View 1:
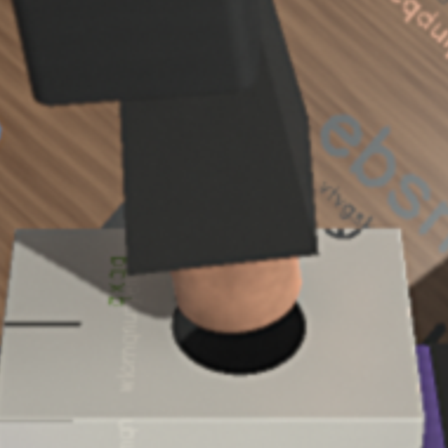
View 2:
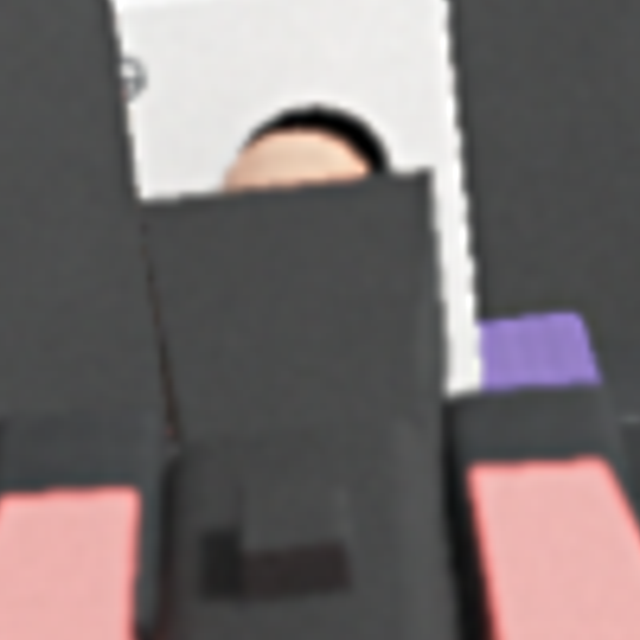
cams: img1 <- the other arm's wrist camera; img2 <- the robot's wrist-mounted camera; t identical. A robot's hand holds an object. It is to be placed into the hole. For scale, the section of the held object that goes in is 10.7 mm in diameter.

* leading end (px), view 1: (239, 292)
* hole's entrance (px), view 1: (238, 325)
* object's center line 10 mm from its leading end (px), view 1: (223, 197)
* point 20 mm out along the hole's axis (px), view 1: (241, 143)
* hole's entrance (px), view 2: (312, 181)
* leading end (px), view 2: (294, 197)
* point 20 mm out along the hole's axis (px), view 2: (347, 305)
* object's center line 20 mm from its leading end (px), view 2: (300, 370)
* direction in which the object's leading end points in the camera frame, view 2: [-0.08, -0.34, 0.94]
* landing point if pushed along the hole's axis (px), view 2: (291, 184)
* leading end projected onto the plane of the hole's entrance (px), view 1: (238, 312)

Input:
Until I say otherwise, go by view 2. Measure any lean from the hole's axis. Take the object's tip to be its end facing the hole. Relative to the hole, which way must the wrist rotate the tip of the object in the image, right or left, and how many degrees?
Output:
Left, 7 degrees

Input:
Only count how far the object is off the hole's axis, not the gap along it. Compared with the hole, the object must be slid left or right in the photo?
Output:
Right

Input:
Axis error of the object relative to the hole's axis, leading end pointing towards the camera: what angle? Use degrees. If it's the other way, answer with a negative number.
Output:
7

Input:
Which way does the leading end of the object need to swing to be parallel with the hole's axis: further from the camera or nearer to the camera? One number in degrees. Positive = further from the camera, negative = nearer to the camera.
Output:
7
